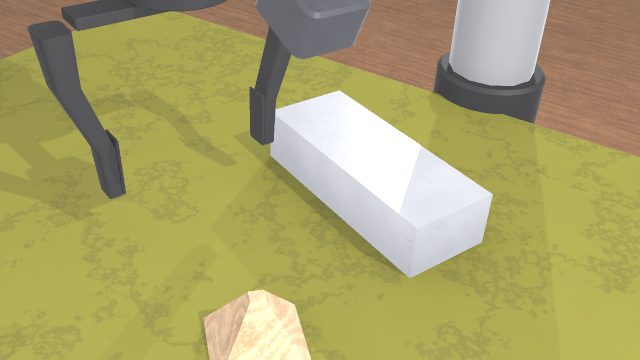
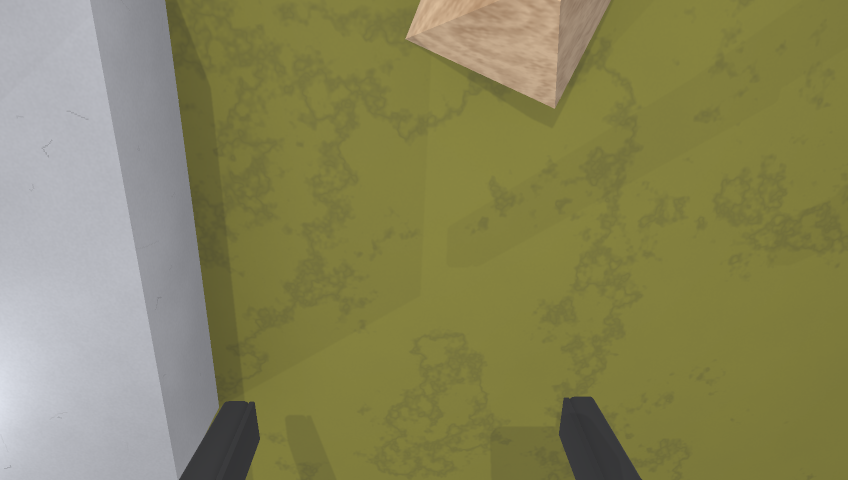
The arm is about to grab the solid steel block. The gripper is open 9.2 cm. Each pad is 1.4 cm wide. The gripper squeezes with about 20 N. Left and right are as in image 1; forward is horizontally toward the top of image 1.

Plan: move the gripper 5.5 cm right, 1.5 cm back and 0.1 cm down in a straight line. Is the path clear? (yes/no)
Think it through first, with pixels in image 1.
Path of the gripper's tip: (192, 163) to (281, 182)
Height above the table: 3.2 cm to 3.1 cm
After 2.4 cm, a finger hits the solid steel block at (309, 141).
Answer: no
